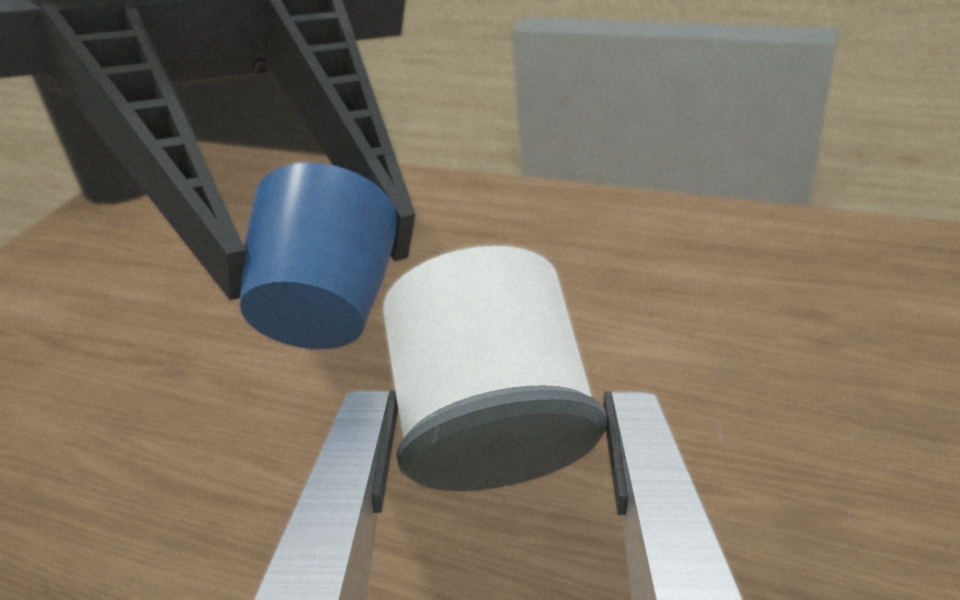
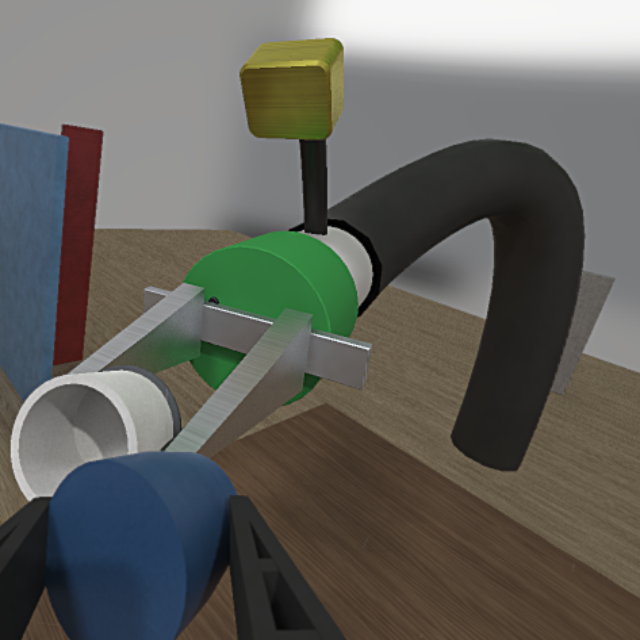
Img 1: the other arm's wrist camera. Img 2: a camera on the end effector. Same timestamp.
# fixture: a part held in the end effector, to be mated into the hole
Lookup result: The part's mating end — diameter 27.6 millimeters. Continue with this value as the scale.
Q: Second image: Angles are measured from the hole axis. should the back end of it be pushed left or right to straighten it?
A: right

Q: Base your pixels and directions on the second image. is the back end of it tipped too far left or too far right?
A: left

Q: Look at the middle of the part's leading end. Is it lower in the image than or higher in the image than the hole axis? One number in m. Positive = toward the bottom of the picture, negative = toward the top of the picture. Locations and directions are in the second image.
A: 0.011

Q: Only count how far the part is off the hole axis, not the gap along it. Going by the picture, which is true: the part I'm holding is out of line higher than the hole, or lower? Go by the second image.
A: lower

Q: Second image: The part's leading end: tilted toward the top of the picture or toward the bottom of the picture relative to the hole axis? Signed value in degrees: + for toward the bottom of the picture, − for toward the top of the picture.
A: 1

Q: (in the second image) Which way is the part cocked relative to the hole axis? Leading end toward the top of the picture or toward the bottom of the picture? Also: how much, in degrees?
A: Down, 1°

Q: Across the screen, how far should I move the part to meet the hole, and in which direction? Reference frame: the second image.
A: 30 mm to the left

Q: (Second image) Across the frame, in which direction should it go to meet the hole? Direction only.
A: left
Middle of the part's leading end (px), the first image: (302, 317)
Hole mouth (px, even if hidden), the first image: (471, 298)
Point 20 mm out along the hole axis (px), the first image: (452, 213)
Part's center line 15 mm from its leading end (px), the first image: (317, 254)
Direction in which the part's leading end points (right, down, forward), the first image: [-0.07, 0.83, -0.56]
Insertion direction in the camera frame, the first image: [0.19, 0.84, -0.50]
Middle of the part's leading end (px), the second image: (191, 511)
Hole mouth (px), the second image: (71, 446)
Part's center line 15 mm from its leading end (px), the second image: (147, 536)
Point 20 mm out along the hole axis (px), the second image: (16, 467)
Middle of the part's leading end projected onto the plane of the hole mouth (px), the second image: (195, 506)
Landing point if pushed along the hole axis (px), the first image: (303, 332)

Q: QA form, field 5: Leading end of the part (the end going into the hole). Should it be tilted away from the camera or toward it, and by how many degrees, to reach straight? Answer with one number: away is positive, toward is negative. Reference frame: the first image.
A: 3°

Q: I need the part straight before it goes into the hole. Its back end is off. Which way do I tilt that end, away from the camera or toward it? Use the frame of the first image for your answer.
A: Toward the camera.

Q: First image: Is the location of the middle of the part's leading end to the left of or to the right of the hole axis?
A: Left

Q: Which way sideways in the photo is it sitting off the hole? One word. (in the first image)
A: left
